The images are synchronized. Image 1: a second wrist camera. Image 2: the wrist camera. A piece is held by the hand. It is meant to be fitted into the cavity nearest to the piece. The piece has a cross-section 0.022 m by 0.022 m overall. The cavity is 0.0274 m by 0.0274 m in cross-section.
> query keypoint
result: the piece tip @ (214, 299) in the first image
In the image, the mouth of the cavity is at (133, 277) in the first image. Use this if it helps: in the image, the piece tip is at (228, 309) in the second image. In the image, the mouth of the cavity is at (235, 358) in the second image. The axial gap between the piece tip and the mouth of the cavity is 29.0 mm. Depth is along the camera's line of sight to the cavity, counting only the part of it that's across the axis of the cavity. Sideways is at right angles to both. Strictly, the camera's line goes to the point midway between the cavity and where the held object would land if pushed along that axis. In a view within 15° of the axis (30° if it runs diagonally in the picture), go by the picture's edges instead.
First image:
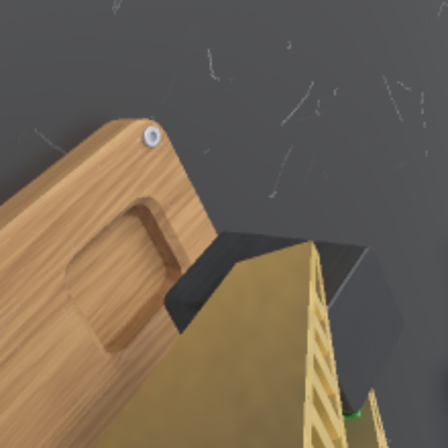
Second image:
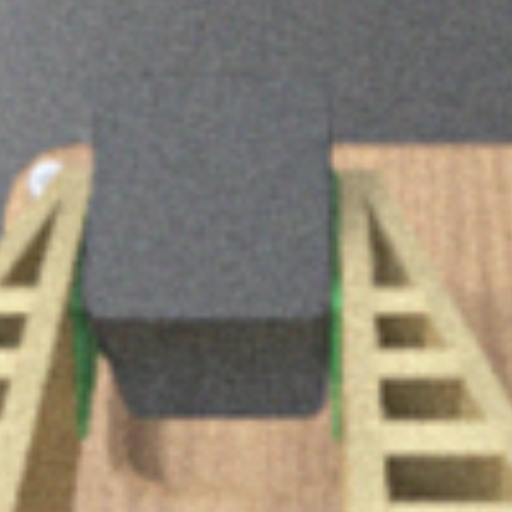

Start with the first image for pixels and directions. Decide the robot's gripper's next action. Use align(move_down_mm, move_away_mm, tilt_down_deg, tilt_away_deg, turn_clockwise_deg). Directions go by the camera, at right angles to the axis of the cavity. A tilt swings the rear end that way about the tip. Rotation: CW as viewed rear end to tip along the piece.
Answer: align(-1.3, 0.5, 0, 0, 0)
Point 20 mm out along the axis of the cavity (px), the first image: (189, 288)
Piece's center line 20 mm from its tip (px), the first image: (283, 312)
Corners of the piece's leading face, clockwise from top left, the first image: (225, 226), (261, 299), (203, 377), (159, 299)
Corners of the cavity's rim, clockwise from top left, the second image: (135, 246), (341, 246), (344, 480), (119, 480)
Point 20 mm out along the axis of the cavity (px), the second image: (228, 317)
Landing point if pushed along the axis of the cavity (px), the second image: (238, 370)
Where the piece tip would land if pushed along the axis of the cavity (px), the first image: (130, 283)
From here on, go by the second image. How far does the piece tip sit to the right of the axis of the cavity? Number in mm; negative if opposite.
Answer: 0.4
